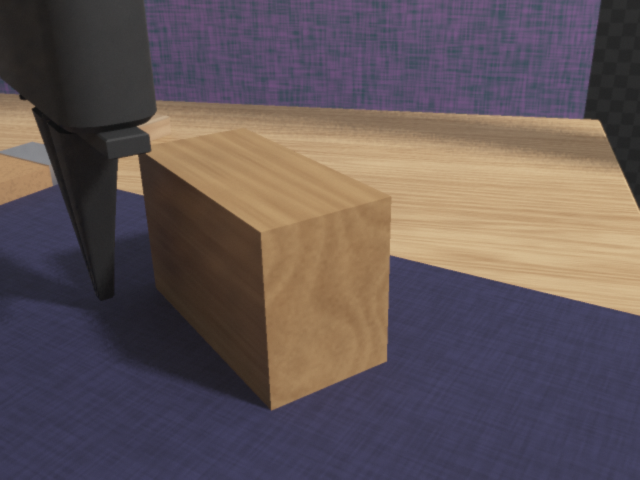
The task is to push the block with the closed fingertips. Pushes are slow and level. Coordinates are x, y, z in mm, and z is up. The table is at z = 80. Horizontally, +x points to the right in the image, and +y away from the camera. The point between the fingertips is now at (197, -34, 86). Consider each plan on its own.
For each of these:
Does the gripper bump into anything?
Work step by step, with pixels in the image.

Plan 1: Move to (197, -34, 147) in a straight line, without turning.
Path of the gripper's tip: (105, 297) to (80, 149)
Height above the table: 6 mm to 67 mm
Nothing is in the way.
Answer: No.

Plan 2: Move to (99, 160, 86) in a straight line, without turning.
Path of the gripper's tip: (105, 297) to (40, 153)
Height above the table: 6 mm to 6 mm
After 159 mm, a finger hits the paintbrush at (43, 168).
Answer: Yes.
